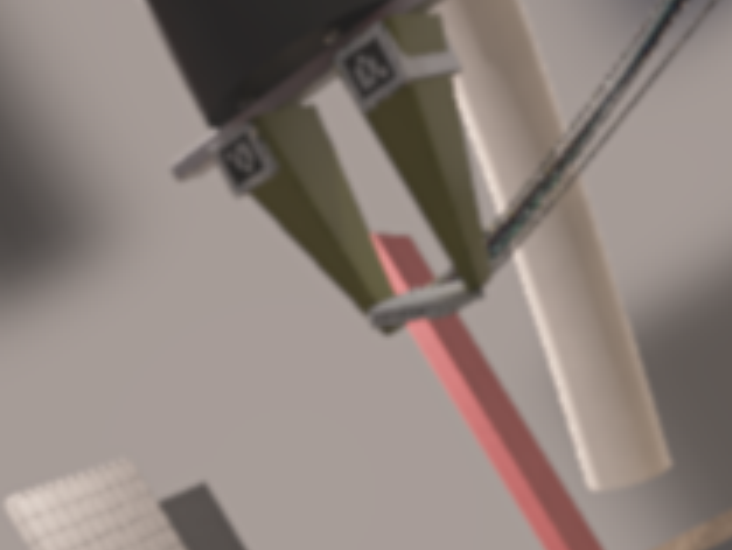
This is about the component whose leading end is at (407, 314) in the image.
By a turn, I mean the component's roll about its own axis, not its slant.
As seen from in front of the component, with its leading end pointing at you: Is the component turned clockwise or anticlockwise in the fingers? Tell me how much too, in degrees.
clockwise, 16°
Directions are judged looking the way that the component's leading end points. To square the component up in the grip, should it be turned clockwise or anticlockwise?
clockwise
